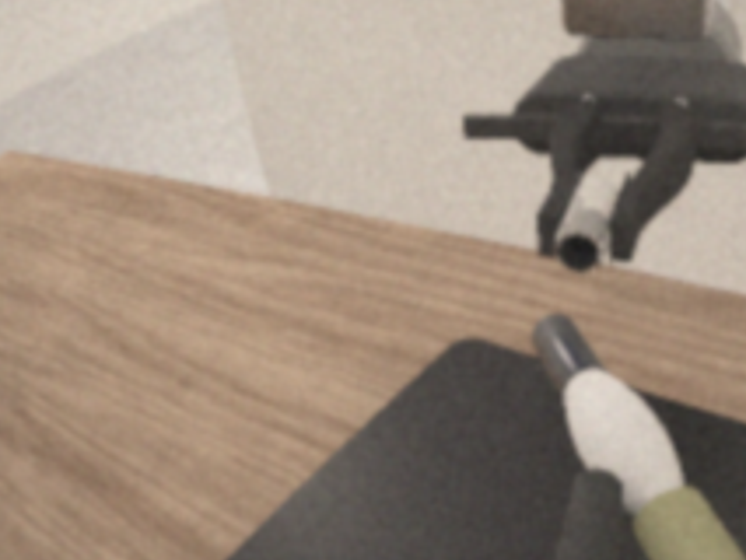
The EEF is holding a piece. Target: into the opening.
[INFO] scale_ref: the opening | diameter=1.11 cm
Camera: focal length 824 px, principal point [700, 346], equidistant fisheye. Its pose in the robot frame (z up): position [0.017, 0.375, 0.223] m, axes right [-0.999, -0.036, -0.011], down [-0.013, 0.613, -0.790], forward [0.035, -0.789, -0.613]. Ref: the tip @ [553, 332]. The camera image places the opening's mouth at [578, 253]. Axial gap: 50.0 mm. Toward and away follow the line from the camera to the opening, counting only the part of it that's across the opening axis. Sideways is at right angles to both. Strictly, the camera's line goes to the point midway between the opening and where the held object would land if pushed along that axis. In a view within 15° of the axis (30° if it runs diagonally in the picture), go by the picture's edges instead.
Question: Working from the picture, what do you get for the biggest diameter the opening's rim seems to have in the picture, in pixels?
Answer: 42 px

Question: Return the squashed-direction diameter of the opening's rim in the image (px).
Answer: 37 px

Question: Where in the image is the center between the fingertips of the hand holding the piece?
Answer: [686, 493]

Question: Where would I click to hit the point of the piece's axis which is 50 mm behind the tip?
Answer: [656, 498]

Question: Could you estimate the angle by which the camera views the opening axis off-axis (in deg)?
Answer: 30°

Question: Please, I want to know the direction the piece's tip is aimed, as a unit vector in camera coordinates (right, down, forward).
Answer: [-0.46, -0.54, 0.71]

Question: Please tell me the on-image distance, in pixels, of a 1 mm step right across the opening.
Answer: 3.8

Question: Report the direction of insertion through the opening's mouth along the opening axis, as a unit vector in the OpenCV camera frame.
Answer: [0.04, -0.56, 0.83]

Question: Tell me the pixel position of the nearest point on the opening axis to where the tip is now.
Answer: [540, 366]

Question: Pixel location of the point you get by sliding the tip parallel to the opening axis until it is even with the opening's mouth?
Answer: [590, 224]

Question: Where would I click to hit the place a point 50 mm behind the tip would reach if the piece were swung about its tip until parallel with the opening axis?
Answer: [496, 510]

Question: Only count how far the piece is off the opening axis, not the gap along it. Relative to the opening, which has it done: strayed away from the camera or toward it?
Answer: toward

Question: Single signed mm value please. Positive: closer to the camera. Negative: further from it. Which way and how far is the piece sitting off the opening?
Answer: 9

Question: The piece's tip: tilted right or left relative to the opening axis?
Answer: left

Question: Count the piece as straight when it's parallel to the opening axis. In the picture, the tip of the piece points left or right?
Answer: left

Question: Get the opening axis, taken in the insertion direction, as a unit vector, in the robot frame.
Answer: [0.00, -1.00, -0.06]

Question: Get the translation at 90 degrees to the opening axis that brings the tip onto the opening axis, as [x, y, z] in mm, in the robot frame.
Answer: [3.8, 0.5, -8.3]

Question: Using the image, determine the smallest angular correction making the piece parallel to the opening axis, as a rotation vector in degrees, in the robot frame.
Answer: [3, 2, -29]
